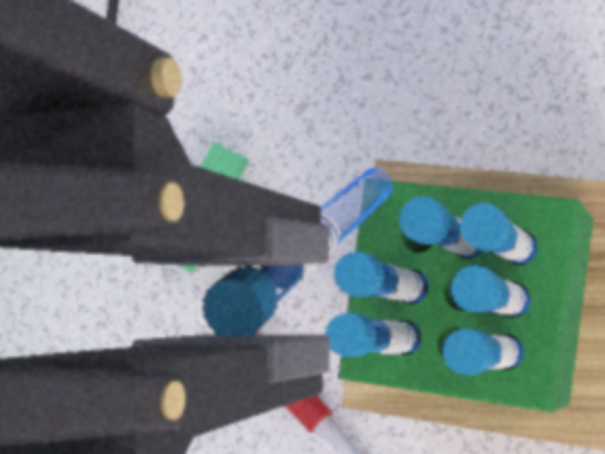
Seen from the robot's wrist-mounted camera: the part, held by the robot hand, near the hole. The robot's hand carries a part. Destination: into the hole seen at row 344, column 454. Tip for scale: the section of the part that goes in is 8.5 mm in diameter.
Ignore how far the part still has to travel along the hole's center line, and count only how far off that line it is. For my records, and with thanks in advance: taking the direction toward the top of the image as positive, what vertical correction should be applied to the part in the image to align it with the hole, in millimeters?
-39 mm
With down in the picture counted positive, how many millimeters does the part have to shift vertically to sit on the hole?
39 mm
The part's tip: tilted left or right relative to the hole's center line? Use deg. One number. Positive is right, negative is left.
-1.7
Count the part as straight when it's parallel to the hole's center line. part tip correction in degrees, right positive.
1.7
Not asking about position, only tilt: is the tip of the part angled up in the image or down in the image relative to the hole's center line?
Up
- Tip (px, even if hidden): (376, 183)
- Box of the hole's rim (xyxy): [437, 326, 472, 362]
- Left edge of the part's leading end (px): (361, 184)
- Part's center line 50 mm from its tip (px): (313, 238)
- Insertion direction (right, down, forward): [0.26, 0.07, 0.96]
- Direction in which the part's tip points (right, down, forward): [0.22, -0.30, 0.93]
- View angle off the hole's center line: 13.1 degrees
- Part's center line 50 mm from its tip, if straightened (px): (301, 144)
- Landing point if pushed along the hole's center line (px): (424, 208)
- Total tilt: 21.8 degrees
